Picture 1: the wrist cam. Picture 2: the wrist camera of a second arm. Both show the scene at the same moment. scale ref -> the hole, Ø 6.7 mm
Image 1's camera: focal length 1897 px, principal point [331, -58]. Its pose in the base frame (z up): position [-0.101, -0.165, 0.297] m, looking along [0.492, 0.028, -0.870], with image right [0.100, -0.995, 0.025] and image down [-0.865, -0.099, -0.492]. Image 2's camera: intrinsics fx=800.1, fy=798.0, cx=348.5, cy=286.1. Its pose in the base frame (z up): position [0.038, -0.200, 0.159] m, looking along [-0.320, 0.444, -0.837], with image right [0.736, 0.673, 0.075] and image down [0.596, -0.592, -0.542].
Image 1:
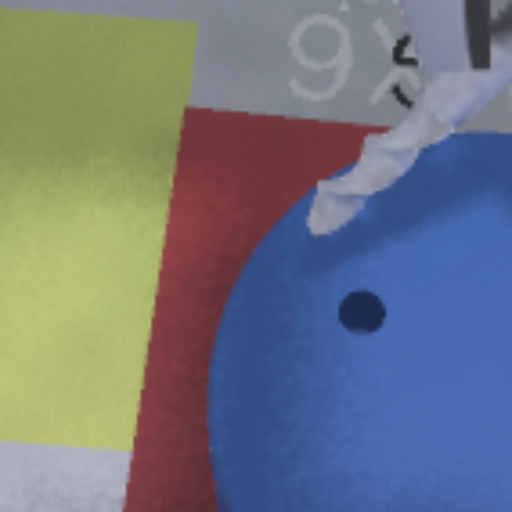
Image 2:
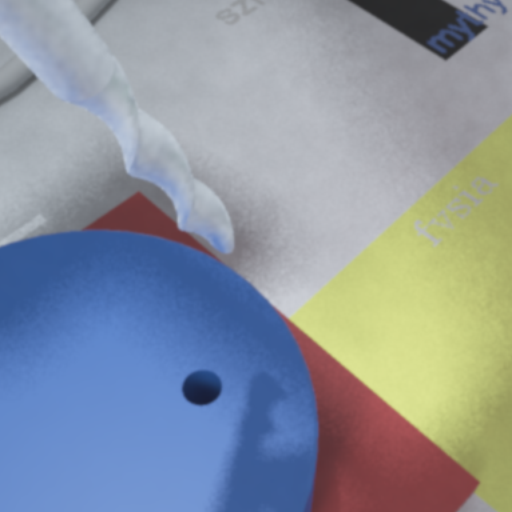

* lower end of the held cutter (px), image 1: [320, 213]
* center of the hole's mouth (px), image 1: [361, 312]
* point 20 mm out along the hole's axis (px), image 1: [367, 264]
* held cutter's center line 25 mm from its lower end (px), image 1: [397, 144]
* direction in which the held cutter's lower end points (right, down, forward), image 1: [-0.36, 0.44, 0.82]
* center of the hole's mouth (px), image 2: [202, 387]
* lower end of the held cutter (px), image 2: [218, 236]
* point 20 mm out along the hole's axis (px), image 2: [191, 328]
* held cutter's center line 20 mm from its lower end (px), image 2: [162, 169]
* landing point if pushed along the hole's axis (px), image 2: [231, 362]
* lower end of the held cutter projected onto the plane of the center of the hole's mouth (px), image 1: [315, 307]
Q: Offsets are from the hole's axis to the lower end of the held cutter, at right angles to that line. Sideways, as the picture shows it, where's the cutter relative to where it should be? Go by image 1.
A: Too far left
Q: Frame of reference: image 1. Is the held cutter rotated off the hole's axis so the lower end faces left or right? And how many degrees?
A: left, 20 degrees
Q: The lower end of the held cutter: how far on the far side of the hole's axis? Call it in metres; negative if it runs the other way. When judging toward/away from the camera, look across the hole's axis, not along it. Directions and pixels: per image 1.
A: 0.0001
